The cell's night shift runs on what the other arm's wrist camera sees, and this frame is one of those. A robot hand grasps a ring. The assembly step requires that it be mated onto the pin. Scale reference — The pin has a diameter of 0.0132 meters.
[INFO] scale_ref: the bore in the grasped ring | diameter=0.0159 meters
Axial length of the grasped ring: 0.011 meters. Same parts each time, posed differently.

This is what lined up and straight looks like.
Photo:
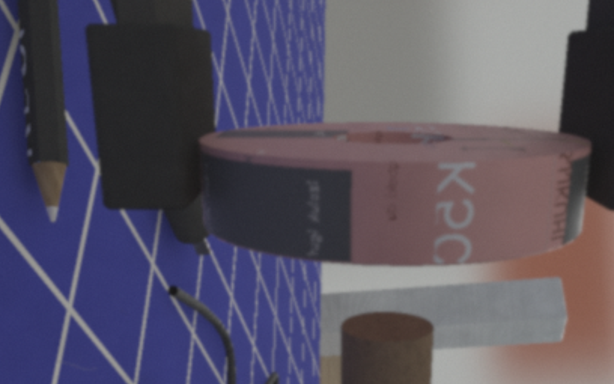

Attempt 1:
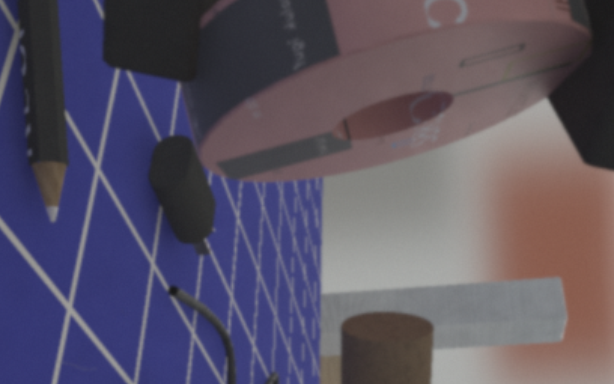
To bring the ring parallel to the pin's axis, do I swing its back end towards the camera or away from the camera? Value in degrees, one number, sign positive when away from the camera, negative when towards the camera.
-20
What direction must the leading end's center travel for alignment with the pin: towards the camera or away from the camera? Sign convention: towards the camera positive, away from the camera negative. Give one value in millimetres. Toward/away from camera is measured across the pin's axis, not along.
-3
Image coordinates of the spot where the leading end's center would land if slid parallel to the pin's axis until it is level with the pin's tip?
(387, 332)

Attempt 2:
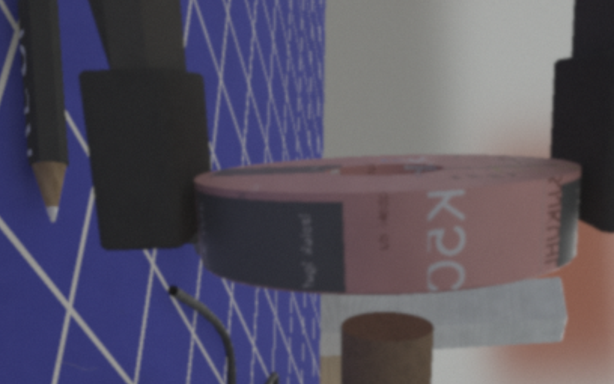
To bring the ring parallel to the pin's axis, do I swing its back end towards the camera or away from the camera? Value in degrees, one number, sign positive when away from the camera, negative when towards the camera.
-3
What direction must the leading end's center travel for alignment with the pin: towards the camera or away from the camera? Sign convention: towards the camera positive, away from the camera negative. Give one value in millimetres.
-1
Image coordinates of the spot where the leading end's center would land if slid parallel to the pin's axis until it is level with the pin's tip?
(384, 327)

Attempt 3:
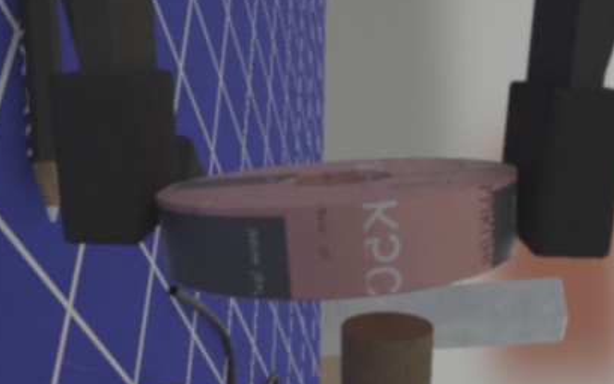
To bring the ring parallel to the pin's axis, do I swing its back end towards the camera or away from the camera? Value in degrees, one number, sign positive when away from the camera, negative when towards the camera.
-2
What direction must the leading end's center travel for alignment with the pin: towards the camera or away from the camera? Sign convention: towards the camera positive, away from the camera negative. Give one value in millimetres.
+5
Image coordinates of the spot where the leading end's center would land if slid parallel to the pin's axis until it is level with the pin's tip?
(340, 313)

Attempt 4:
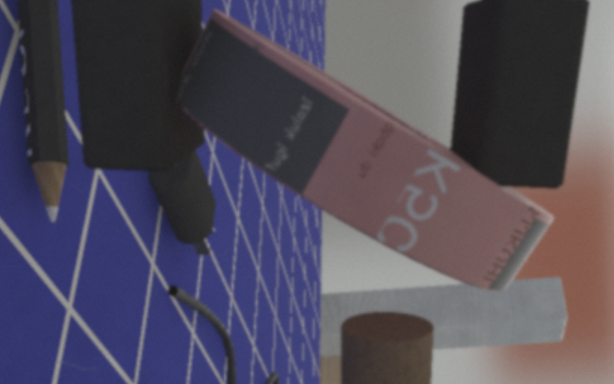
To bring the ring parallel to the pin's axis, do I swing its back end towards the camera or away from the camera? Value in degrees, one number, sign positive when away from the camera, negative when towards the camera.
-2
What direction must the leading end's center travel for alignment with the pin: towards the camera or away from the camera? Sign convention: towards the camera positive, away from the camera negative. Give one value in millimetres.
-1
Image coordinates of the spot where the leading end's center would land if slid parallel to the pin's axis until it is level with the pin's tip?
(345, 327)

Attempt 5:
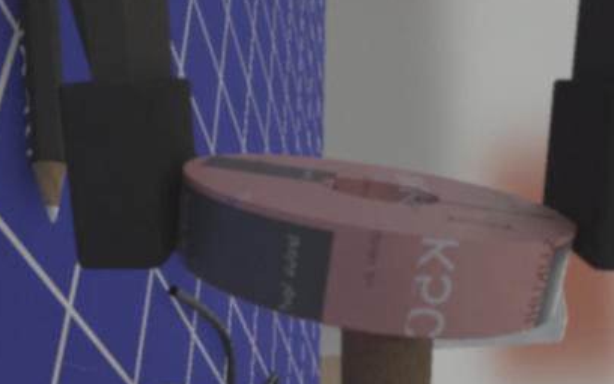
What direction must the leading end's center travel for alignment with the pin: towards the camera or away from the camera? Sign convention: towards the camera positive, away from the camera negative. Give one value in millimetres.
-4
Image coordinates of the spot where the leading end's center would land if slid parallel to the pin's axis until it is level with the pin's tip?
(365, 334)

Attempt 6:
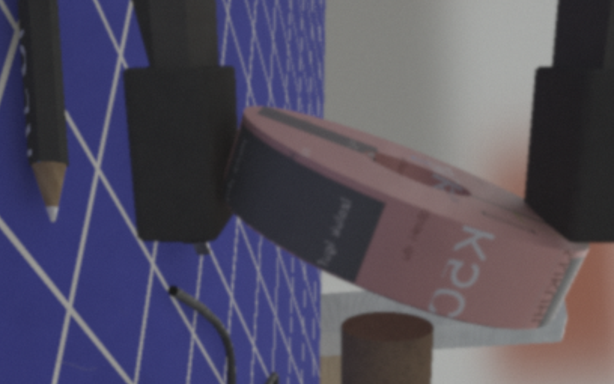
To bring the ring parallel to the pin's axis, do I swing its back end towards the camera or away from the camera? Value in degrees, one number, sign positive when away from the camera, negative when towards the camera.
+1
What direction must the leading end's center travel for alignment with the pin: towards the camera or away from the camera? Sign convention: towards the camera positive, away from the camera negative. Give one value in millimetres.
+4
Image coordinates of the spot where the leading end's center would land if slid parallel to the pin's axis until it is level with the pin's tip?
(387, 317)

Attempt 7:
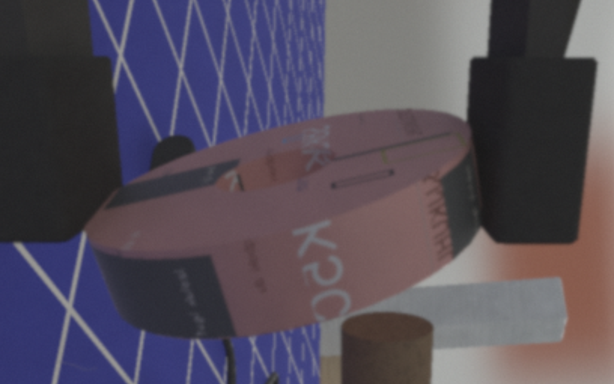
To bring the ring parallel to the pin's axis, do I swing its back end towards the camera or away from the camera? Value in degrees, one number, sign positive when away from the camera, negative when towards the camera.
+8
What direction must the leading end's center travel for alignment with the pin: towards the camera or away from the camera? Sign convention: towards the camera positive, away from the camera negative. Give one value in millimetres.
-2
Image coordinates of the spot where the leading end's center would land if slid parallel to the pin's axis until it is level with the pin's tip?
(297, 330)
